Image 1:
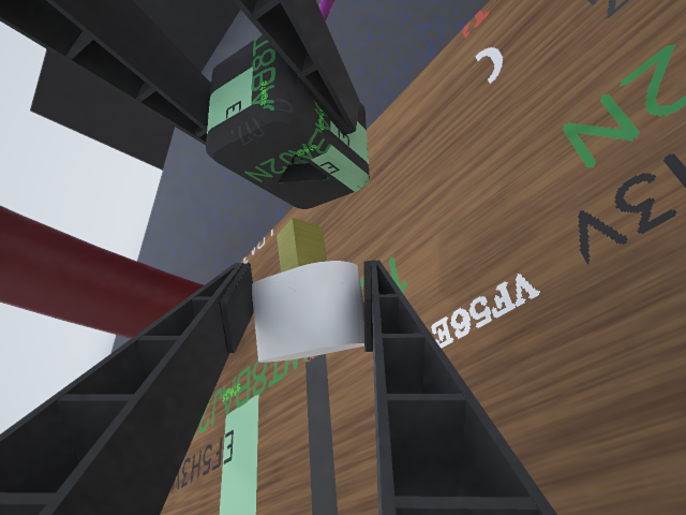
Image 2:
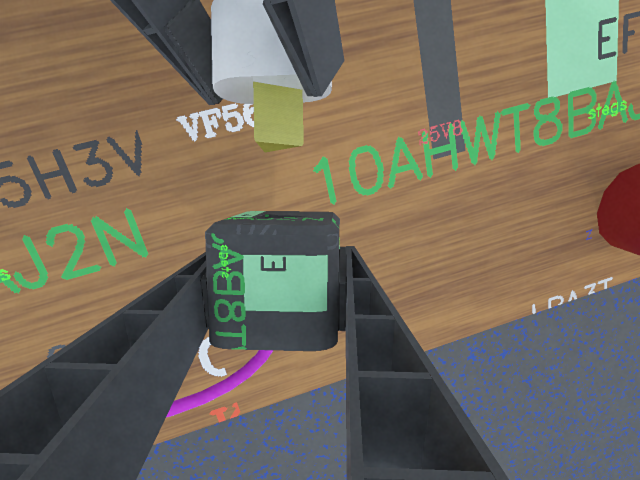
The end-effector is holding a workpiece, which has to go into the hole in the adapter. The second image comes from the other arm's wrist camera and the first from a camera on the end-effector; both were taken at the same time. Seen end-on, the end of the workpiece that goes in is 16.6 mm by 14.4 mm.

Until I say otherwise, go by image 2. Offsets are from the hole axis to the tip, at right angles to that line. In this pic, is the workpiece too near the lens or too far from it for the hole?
Too near
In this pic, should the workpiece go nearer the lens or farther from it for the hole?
Farther
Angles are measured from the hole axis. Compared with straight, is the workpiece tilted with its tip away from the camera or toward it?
It's tilted with its tip toward the camera.
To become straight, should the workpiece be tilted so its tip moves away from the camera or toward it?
It should be tilted so its tip moves away from the camera.
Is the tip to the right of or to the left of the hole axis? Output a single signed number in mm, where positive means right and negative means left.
-0.6
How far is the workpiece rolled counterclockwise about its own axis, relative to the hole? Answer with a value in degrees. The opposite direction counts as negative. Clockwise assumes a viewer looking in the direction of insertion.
0
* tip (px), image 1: (297, 226)
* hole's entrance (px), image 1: (301, 172)
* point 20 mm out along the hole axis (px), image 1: (301, 221)
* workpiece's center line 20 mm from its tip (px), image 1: (304, 282)
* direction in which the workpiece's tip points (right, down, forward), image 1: [-0.15, -0.96, 0.25]
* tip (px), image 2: (274, 146)
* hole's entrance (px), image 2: (276, 216)
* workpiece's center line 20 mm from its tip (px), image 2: (273, 85)
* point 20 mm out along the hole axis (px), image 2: (276, 156)
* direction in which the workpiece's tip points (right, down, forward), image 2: [0.02, 1.00, 0.01]
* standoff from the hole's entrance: 22.8 mm
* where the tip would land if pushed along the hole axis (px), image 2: (275, 216)
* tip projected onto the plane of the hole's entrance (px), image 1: (297, 169)
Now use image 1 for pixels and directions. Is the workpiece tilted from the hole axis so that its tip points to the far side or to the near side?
near side
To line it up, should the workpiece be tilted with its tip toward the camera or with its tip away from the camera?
Tilt it 5° with its tip away from the camera.
